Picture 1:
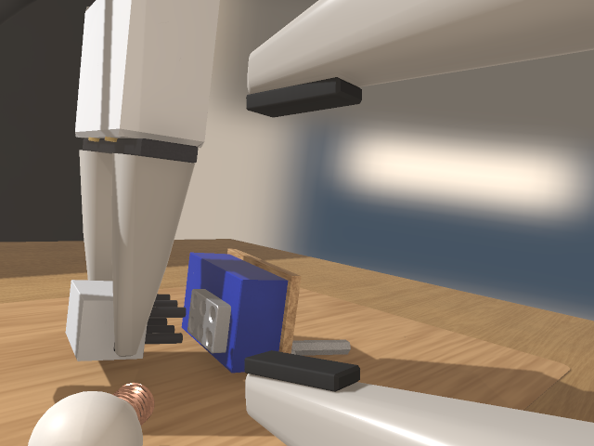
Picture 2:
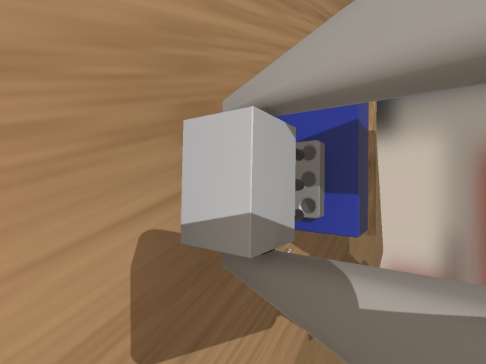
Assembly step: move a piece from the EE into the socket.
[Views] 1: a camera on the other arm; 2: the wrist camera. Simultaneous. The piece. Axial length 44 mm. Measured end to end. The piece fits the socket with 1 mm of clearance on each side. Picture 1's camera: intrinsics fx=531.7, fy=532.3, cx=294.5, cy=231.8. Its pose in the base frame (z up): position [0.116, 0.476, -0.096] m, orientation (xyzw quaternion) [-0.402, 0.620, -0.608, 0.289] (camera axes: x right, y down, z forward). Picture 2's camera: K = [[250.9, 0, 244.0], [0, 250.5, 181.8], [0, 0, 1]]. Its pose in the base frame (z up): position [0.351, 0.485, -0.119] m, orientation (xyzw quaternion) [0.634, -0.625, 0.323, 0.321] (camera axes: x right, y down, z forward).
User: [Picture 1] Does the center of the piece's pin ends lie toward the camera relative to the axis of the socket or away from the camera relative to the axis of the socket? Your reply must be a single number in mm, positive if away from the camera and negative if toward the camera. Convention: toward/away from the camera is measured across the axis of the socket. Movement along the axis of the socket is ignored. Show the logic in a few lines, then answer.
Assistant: Picture 1: tip at (174, 317), socket at (201, 319)
Picture 2: tip at (285, 184), socket at (295, 179)
Let g be the gap along the axis, d the offset away from picture 1's camera, and s the offset downward in picture 1
s ≈ -1.2 mm
In picture 1 it looks 12.4 mm out along the axis: 0.93 g + 0.37 d = 12.4
In picture 2 it looks 2.5 mm across the axis (down is positive): -0.94 d + 0.34 s = 2.5
Solving: g = 14.6 mm, d = -3.1 mm
Answer: -3.1

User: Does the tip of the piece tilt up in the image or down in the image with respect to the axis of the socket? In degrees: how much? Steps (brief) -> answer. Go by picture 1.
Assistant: Tip at (174, 317)
30 mm back along its center line: (108, 317)
If it were straight, that would be at (108, 319)
The difference has a component of 1.3 px up in the image
At about 2.29 px/mm, that's 1.3 / 2.29 = 0.6 mm
Its tail end leans asin(0.6 / 30) = 1° that way, so its tip points down in the image
Answer: Down, 1 deg
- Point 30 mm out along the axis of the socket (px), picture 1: (140, 321)
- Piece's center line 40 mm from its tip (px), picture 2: (223, 182)
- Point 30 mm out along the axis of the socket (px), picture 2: (261, 177)
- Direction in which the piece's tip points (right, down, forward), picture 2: [0.57, 0.03, 0.82]
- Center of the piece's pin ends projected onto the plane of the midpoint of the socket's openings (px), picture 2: (299, 184)
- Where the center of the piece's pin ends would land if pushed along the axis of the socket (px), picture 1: (203, 317)

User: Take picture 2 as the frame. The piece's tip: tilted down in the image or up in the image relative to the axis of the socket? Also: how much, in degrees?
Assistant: Down, 1 deg

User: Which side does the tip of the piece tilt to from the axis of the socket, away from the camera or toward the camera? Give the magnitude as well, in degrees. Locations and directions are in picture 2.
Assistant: Away, 1 deg

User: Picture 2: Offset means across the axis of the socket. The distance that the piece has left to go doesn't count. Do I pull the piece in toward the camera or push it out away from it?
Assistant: Push it out away from the camera, 2.1 mm.
